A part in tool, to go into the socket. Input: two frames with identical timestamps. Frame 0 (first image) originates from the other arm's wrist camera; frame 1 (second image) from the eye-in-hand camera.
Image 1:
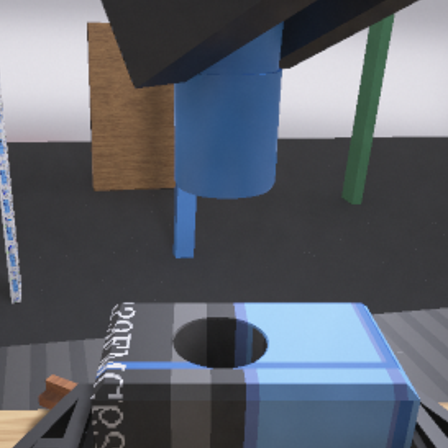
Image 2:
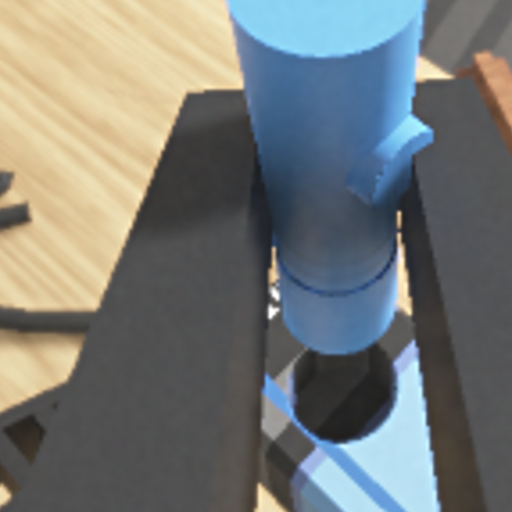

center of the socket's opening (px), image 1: (220, 340)
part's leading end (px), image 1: (224, 184)
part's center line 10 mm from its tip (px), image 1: (226, 97)
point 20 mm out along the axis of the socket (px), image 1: (224, 200)
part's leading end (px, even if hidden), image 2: (338, 300)
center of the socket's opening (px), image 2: (342, 386)
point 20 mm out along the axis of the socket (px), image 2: (339, 309)
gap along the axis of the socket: 22.1 mm
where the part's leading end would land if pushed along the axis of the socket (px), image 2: (342, 386)
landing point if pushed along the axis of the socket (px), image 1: (220, 340)
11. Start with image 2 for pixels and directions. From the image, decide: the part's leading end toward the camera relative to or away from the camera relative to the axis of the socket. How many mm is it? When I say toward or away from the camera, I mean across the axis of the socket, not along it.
0.0 mm
